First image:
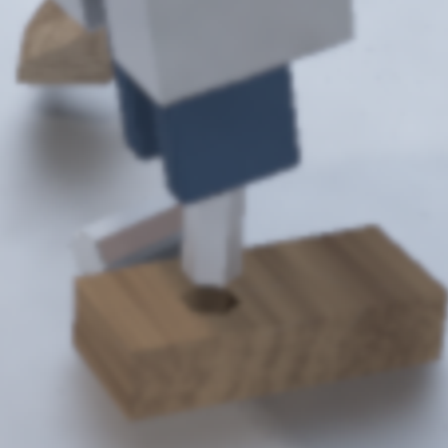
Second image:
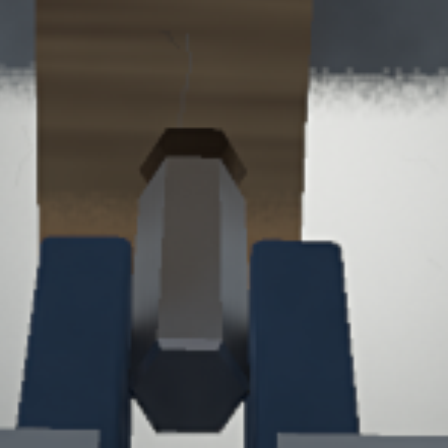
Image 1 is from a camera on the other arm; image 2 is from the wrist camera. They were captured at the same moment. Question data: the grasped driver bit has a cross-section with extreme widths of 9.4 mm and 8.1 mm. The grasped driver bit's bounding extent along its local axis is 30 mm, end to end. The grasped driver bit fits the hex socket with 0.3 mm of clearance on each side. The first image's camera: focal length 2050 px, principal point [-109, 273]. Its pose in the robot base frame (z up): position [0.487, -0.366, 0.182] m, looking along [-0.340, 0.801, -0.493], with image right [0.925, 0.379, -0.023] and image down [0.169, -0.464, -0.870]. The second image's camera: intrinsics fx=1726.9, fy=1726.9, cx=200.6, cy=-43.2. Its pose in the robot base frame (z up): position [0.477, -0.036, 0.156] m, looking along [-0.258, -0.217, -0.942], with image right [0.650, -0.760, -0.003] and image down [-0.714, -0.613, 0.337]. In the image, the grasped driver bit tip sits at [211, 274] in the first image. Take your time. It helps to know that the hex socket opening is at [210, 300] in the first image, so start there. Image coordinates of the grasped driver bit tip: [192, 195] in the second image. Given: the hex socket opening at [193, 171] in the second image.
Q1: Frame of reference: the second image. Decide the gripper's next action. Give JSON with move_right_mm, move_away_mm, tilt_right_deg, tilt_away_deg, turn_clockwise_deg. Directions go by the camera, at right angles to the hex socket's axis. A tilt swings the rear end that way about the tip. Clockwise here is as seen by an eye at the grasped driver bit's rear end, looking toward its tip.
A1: {"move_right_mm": 0.1, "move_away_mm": -0.1, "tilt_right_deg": 0, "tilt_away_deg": 0, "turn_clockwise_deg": 0}
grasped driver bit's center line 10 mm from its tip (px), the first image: [214, 219]
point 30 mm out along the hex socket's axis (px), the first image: [220, 131]
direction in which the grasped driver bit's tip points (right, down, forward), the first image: [0.02, 0.87, 0.49]
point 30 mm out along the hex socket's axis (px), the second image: [190, 351]
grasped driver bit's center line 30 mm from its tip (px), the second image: [188, 387]
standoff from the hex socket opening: 4.7 mm
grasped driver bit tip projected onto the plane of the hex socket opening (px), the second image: [192, 171]
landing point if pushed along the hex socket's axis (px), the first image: [209, 300]
